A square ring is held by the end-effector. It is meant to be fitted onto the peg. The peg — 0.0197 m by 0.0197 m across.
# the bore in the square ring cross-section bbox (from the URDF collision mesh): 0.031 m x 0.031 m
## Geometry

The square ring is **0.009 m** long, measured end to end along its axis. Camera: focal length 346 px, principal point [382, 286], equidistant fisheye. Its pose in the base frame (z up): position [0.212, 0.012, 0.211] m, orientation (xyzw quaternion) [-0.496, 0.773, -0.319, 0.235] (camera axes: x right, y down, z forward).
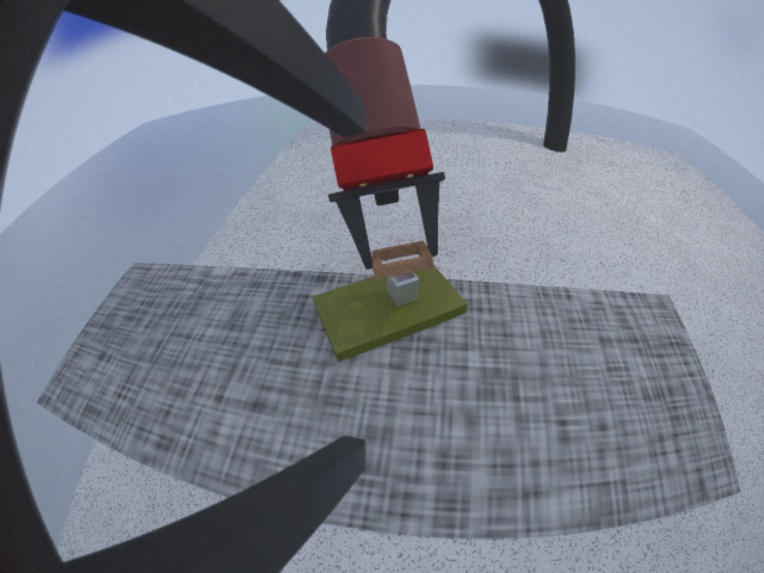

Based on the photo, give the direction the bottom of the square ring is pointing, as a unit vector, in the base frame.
[-0.36, -0.01, -0.93]
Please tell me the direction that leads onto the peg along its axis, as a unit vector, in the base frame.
[0.00, 0.00, -1.00]
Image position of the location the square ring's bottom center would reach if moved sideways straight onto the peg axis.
[402, 263]
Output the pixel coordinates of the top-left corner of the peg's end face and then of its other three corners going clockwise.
[389, 271], [407, 265], [415, 276], [398, 282]
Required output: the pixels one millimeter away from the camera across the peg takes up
0.8
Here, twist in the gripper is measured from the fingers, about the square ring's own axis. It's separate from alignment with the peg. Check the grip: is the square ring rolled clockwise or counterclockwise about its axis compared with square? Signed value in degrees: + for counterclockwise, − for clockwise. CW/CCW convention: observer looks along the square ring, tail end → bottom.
0
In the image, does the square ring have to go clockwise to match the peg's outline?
No.
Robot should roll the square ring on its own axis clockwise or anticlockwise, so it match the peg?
anticlockwise
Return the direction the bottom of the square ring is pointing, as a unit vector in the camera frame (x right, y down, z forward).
[0.19, 0.90, 0.40]
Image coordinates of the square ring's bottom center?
[401, 263]
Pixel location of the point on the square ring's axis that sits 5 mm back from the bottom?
[400, 258]
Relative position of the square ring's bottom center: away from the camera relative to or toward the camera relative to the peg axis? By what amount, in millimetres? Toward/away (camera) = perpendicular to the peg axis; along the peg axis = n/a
1.1 mm toward
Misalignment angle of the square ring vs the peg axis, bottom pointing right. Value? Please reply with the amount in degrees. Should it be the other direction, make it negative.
+9
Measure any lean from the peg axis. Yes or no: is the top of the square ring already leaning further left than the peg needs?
yes
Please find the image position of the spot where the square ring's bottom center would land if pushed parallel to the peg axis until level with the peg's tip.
[402, 274]
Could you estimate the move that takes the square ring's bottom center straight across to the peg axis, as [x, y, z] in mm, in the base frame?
[0.7, -0.9, 0.0]
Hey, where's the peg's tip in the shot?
[402, 273]
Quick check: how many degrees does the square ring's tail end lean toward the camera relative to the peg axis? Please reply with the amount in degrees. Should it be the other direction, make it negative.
-19
